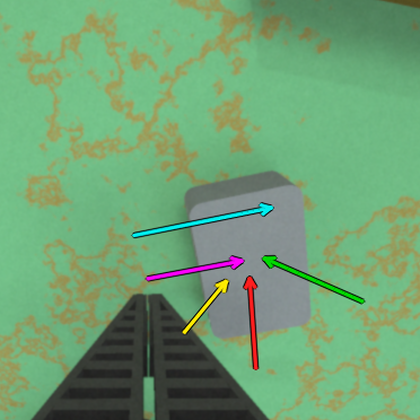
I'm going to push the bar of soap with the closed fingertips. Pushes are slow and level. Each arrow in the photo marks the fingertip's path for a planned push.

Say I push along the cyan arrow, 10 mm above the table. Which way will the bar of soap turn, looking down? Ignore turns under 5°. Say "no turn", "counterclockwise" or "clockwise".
clockwise
